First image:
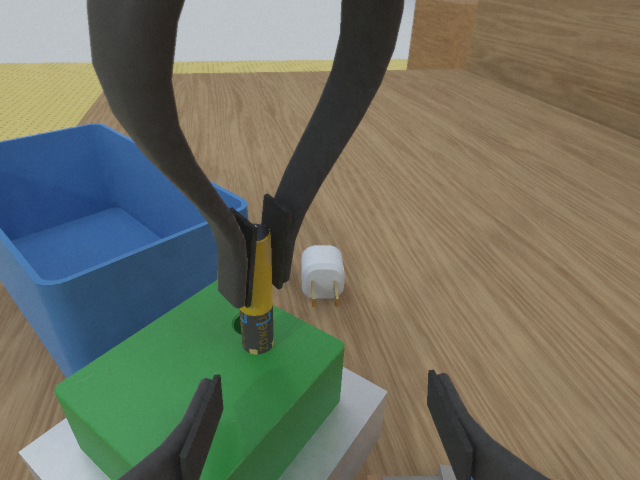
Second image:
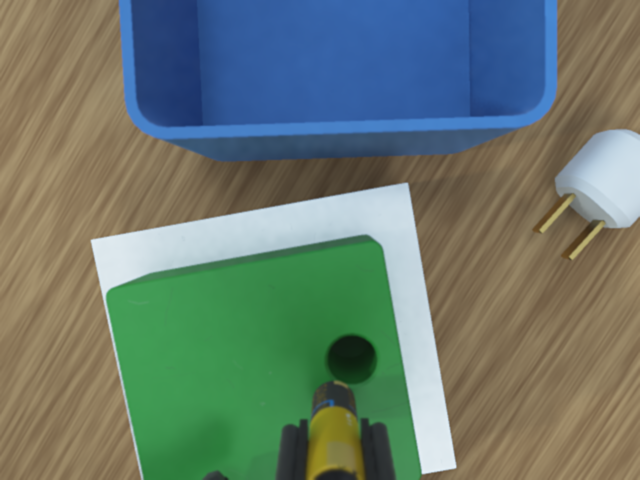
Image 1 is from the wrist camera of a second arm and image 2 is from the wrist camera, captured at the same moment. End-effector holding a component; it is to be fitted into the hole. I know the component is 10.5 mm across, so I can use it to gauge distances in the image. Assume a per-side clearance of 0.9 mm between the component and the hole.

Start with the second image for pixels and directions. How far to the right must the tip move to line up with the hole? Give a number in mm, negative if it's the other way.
5.3
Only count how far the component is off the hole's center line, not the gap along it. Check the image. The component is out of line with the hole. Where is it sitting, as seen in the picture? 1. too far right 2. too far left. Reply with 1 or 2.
2
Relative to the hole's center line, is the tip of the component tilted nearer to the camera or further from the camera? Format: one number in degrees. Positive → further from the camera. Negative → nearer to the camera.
-1
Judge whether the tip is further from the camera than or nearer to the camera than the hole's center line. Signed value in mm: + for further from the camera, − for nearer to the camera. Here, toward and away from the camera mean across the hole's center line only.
9.6
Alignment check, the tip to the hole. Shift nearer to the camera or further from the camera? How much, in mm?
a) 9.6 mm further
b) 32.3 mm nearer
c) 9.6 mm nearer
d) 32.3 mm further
c
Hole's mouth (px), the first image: [251, 322]
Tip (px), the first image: [258, 343]
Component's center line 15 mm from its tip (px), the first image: [256, 309]
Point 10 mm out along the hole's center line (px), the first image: [249, 300]
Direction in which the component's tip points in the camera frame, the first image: [-0.04, 0.84, 0.54]
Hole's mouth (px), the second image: [352, 360]
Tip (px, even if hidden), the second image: [333, 401]
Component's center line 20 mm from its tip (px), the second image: [334, 435]
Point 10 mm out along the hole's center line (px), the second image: [354, 373]
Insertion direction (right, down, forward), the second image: [0.00, -0.07, 1.00]
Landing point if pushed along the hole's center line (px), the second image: [333, 401]
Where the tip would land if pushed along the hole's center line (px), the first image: [258, 343]
